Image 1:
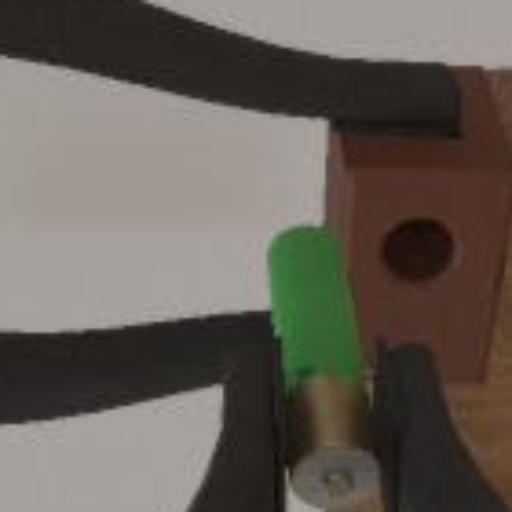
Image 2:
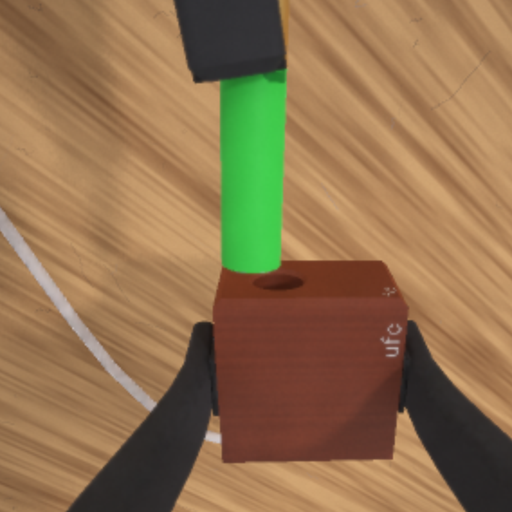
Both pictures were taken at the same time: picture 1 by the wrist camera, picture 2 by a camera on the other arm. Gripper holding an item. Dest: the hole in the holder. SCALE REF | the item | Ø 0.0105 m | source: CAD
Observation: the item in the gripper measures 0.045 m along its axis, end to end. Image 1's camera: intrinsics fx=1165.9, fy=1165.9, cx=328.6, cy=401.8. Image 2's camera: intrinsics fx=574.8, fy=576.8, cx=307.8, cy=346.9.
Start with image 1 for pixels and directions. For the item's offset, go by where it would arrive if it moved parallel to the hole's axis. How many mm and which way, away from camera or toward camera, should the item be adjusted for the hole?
8.0 mm away from the camera.
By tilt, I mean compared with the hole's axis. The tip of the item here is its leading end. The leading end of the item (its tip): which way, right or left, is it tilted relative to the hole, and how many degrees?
Left, 3°
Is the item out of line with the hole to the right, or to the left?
left
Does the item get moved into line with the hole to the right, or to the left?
right
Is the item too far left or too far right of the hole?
left
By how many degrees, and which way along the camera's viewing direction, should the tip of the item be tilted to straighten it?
3° away from the camera
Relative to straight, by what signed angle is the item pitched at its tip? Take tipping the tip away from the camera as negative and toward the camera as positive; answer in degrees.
+3°
